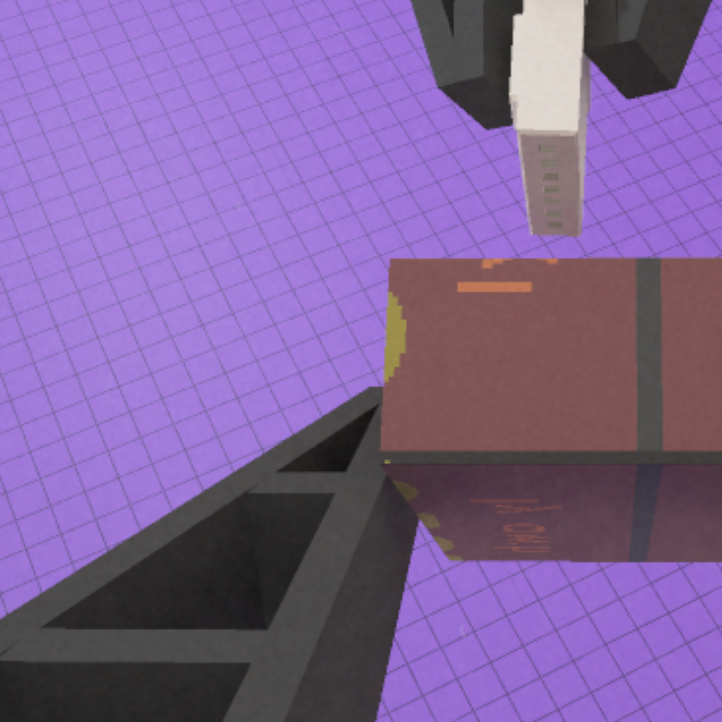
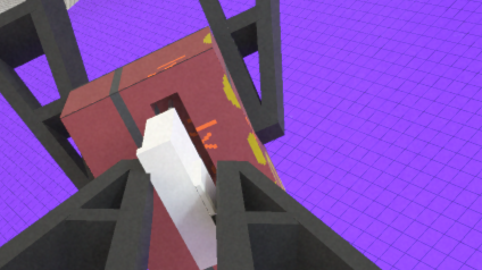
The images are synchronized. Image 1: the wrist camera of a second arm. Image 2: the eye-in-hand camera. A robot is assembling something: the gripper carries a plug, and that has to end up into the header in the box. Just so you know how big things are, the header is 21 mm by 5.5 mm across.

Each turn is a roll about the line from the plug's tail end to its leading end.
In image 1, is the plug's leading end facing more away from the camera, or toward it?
toward
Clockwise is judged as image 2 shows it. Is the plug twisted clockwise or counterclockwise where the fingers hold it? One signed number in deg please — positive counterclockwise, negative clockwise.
26.2
